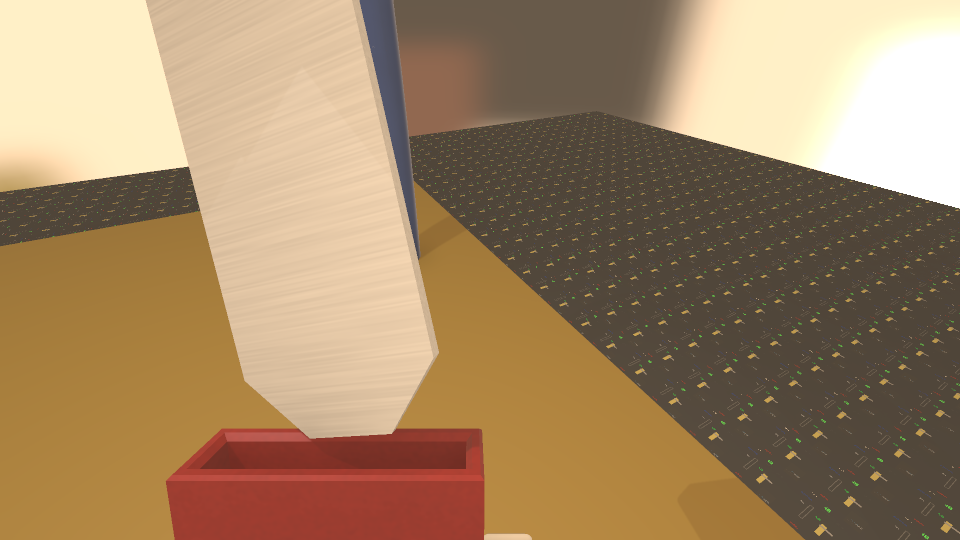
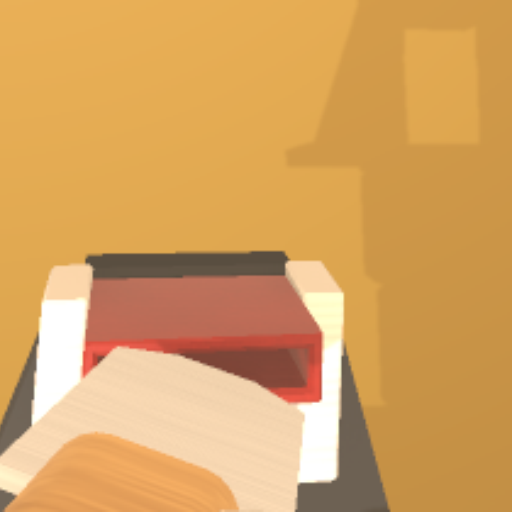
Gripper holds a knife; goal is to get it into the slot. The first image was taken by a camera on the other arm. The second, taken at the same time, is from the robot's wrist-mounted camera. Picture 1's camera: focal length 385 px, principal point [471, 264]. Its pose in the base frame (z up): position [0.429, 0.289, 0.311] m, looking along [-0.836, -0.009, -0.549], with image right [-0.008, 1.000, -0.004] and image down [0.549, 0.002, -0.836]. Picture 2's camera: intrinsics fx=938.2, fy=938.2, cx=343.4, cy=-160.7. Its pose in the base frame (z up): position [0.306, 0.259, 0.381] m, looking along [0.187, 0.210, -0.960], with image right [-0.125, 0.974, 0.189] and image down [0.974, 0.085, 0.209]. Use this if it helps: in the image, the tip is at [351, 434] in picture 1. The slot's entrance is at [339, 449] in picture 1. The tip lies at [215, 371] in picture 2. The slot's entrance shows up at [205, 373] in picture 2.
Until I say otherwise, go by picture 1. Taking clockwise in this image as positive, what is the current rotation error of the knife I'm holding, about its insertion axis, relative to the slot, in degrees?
+16°

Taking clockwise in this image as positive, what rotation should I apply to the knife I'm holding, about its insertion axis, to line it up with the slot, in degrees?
-16°

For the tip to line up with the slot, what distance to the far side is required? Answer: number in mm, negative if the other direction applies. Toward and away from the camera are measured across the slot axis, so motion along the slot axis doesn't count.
0

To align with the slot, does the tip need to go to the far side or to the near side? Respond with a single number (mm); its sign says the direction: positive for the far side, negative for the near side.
0

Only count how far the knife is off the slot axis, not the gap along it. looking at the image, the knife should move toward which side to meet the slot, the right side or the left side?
the left side

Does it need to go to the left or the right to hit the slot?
left

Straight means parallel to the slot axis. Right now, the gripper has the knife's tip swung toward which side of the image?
Right

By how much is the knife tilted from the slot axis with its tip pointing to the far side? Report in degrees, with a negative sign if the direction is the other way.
-10

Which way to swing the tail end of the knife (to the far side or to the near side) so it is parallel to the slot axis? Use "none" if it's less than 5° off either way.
Near side
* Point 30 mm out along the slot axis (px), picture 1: [322, 180]
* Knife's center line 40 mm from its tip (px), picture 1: [265, 85]
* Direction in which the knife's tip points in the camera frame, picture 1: [0.21, 0.98, 0.06]
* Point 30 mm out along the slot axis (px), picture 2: [228, 472]
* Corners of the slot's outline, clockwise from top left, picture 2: [97, 357], [309, 349], [308, 388], [94, 399]
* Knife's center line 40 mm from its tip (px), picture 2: [165, 468]
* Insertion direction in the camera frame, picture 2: [-0.22, 0.20, 0.96]
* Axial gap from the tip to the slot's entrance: 1 mm
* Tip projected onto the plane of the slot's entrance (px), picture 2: [214, 368]
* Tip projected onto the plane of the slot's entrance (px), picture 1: [351, 446]
